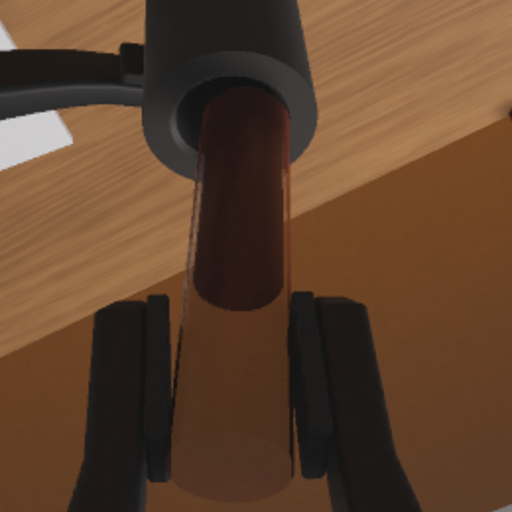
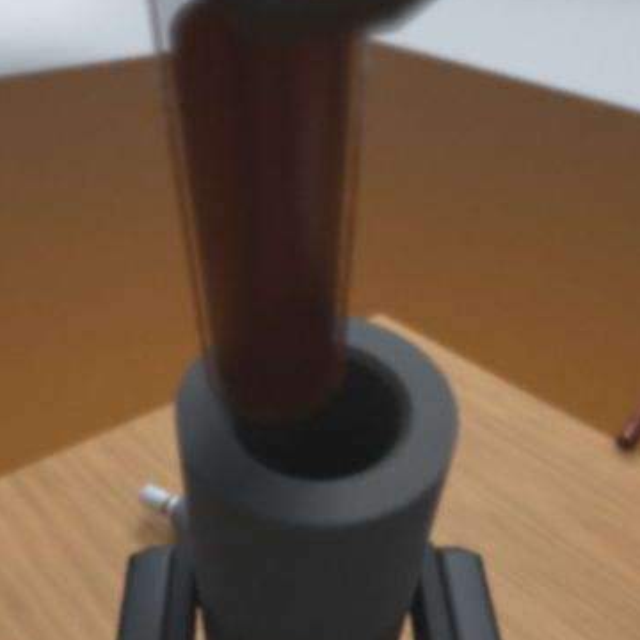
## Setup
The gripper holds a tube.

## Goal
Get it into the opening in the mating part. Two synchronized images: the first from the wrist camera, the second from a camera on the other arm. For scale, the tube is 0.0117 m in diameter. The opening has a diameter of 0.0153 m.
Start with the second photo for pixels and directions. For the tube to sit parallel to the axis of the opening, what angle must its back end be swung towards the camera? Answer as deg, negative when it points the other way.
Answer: -6.0

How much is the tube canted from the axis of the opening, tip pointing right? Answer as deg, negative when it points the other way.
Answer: 1.7

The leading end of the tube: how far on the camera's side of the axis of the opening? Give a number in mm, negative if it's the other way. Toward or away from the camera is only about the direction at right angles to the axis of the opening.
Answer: -0.9

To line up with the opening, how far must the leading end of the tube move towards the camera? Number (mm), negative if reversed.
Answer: 0.9
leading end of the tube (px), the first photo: (245, 118)
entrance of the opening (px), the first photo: (229, 122)
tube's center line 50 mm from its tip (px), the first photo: (230, 442)
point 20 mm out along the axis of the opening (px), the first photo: (237, 227)
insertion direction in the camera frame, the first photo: [-0.02, -0.69, 0.72]
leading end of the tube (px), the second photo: (274, 372)
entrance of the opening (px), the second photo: (316, 406)
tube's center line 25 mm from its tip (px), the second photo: (263, 106)
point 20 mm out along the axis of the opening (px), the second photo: (330, 207)
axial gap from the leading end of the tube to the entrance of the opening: 3.1 mm
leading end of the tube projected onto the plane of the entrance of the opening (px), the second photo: (274, 397)
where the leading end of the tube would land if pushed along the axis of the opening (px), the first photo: (244, 104)
